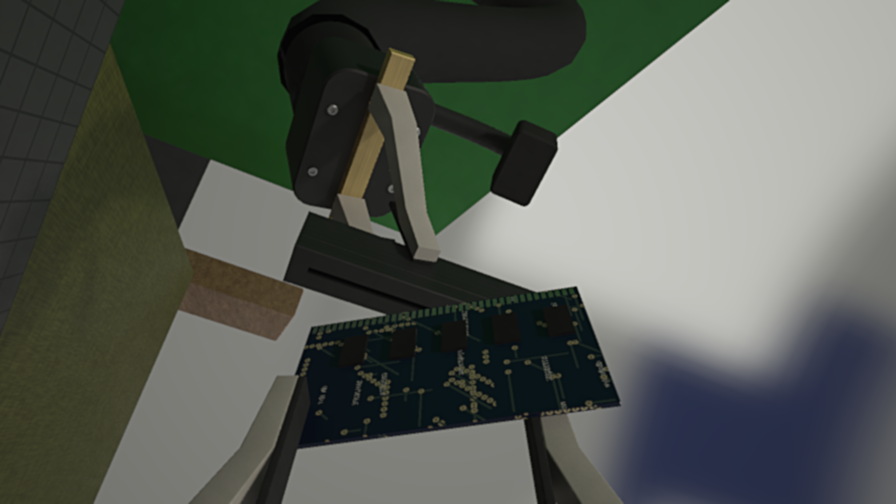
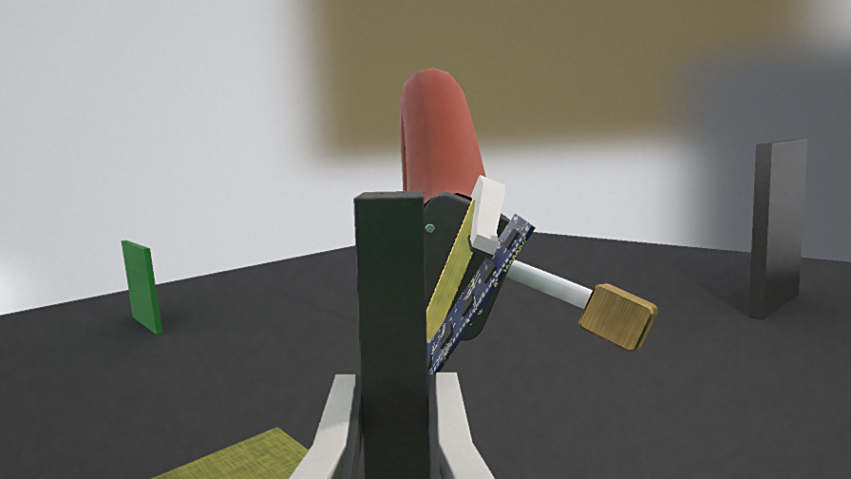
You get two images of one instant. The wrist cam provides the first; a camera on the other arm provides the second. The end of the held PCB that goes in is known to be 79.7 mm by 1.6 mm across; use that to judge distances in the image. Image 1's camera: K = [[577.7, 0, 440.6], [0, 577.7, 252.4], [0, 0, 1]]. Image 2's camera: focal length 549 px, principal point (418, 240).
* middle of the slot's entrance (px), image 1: (418, 307)
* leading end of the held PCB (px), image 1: (441, 308)
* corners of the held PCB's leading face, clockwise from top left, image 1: (317, 325), (570, 286), (571, 290), (318, 329)
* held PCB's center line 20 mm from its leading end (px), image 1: (441, 350)
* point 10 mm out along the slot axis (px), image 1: (417, 325)
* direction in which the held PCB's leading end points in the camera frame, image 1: [0.01, -0.48, 0.88]
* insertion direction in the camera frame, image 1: [0.01, -0.53, 0.85]
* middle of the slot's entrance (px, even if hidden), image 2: (398, 358)
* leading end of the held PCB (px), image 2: (466, 327)
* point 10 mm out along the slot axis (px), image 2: (400, 346)
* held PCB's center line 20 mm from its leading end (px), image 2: (464, 312)
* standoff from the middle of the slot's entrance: 26.3 mm
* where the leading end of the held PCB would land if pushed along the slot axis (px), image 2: (473, 356)
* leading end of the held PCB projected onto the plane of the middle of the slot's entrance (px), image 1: (442, 260)
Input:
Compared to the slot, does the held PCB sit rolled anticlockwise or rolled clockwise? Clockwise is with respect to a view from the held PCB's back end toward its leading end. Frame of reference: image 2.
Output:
anticlockwise
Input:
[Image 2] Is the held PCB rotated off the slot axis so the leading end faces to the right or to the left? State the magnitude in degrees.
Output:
3° left
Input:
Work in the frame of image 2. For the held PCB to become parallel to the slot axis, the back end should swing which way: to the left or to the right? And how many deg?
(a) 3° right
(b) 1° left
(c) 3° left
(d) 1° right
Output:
c
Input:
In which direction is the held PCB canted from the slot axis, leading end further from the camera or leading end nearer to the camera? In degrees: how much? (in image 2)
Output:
1° nearer
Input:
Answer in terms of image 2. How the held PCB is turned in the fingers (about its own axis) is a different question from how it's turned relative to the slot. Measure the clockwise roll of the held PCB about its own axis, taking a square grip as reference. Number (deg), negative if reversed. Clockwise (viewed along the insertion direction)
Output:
-10
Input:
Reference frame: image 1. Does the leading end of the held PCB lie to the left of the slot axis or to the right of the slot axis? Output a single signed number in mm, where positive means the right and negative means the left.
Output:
7.4
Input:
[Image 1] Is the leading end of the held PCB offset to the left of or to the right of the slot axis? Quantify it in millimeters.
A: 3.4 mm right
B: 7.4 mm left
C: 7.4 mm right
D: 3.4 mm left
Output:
C
